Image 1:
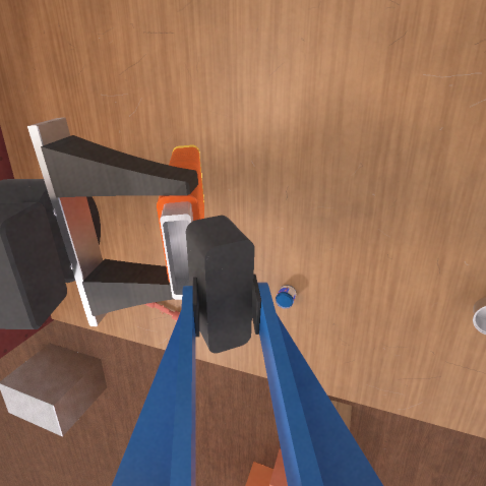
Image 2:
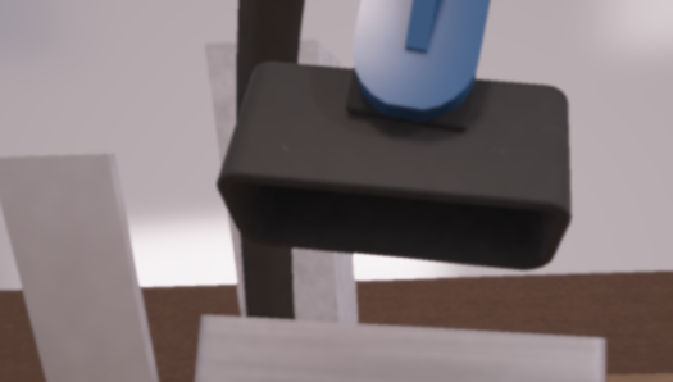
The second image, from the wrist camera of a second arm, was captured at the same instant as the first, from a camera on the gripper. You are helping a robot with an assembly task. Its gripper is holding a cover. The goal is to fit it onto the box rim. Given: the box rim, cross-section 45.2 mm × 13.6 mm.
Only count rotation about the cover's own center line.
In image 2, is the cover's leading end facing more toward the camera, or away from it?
toward
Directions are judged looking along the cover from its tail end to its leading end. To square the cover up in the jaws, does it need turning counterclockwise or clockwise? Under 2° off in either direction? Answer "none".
none
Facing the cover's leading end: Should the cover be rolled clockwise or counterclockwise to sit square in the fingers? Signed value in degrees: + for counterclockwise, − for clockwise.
-1
